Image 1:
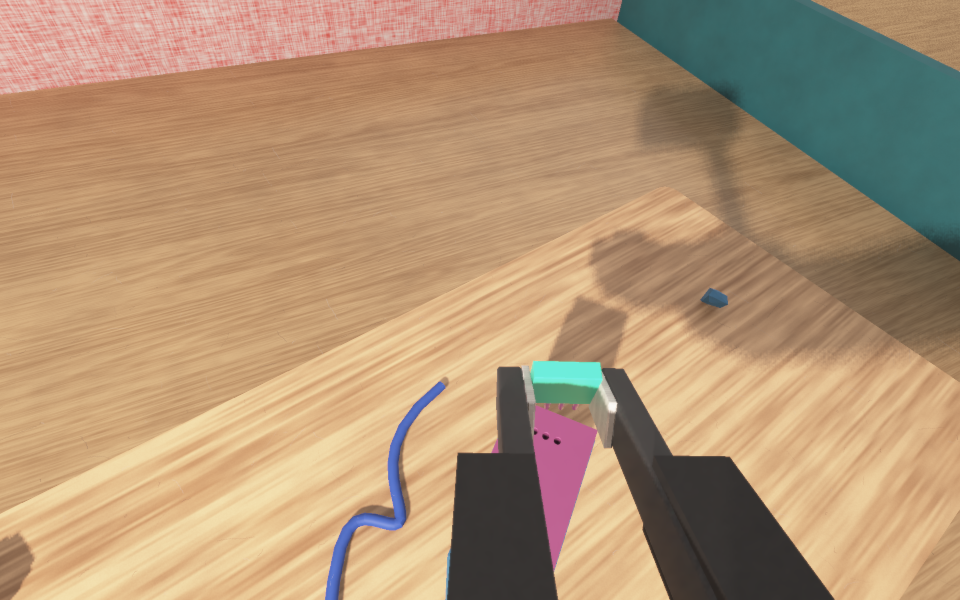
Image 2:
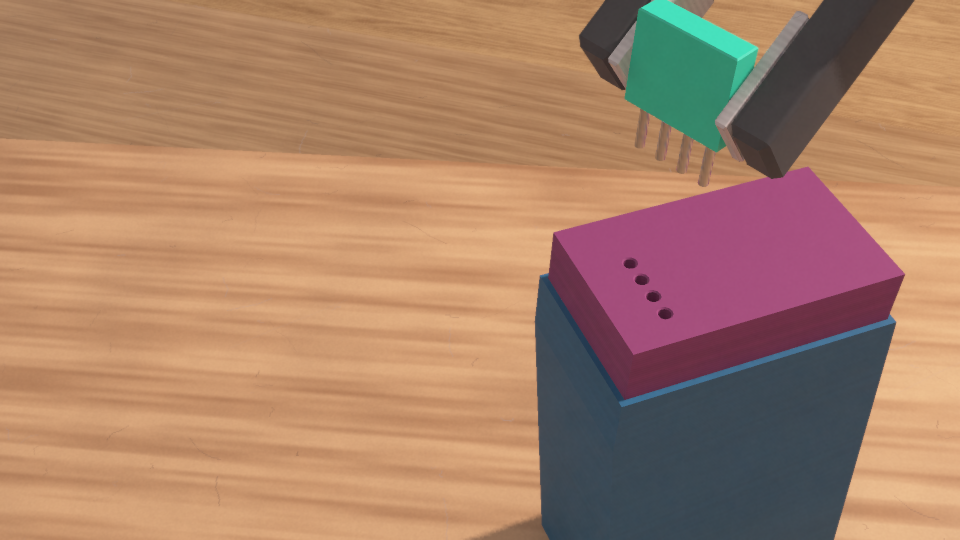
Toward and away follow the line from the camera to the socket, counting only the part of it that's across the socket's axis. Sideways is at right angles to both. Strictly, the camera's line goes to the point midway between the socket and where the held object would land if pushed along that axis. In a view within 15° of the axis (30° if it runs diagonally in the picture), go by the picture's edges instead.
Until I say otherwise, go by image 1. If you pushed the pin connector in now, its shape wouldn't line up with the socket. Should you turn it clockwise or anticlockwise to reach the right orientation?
Turn it clockwise.
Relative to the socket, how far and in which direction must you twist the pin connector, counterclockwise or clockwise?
Twist it 23° clockwise.
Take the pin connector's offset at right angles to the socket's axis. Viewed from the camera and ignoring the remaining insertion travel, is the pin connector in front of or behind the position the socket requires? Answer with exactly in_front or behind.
in_front
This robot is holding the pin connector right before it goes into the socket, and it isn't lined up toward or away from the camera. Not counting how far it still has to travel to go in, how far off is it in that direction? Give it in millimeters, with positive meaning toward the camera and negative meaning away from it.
+1.3 mm
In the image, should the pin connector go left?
Yes
